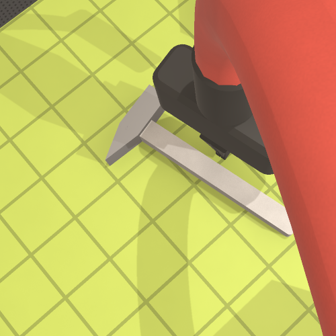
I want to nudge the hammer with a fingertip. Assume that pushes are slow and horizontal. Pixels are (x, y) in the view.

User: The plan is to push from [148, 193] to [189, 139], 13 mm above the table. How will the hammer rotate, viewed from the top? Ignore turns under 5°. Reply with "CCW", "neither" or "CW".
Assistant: CCW
